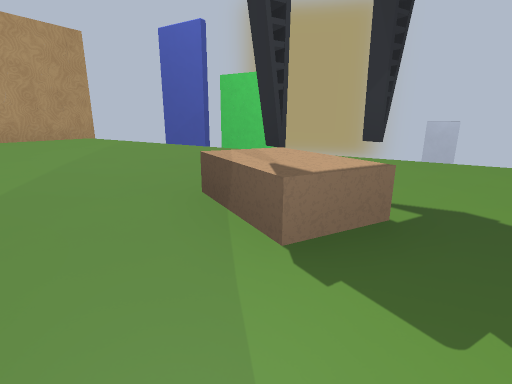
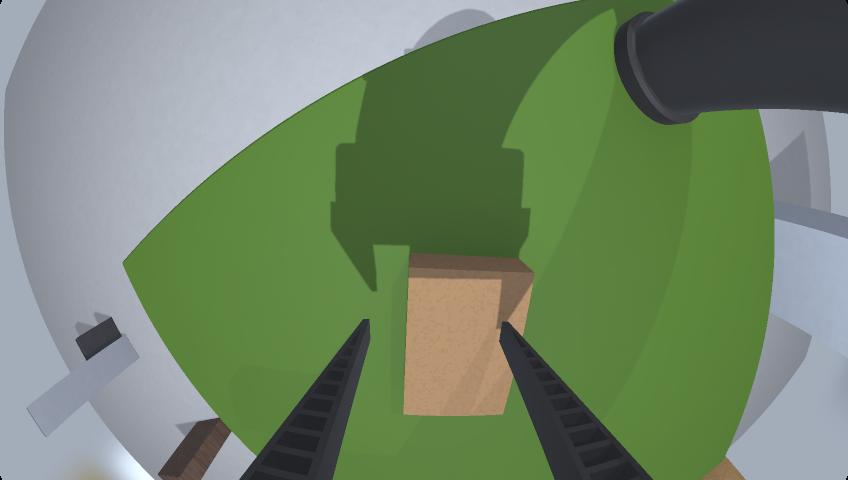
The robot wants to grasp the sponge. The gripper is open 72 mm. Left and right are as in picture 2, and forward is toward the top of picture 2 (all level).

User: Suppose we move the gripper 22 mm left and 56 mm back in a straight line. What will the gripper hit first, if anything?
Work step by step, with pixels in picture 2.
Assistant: Path of the gripper's tip: (436, 331) to (398, 406)
Height above the table: 39 mm to 40 mm
Nothing is in the way.
Answer: Nothing
